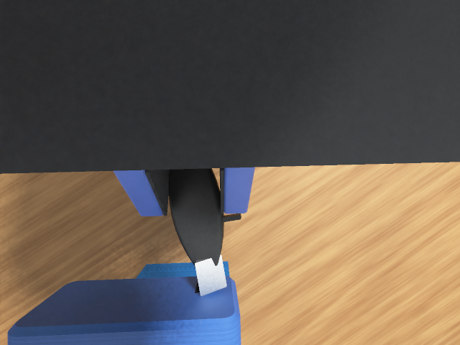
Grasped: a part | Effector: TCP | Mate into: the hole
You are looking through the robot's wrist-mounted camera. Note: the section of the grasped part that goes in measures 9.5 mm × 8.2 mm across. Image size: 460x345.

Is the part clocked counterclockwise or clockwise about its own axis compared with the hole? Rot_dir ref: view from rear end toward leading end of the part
Clockwise
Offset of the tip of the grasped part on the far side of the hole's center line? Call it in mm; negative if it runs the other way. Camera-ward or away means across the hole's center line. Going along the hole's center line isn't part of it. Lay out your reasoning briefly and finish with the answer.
Leading end at [211, 289], hole at [204, 286]
Gap along the axis ≈ 0.6 mm
Pushed straight in, it lands at [211, 290]
Its miss has a component of 4.8 px to the near side
Scale that way ≈ 1.28 px/mm
Offset = 4.8 / 1.28 = 3.8 mm
Answer: -3.8
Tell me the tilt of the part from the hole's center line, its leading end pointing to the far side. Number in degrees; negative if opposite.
-1
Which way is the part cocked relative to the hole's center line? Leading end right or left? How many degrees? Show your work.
Leading end at [211, 289]
30 mm back along its center line: [195, 201]
If it were straight, that would be at [209, 200]
The difference has a component of 13.3 px left
At about 2.95 px/mm, that's 13.3 / 2.95 = 4.5 mm
Its rear end leans asin(4.5 / 30) = 9° that way, so its leading end points right
Answer: 9° right
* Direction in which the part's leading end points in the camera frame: [0.18, 0.98, -0.01]
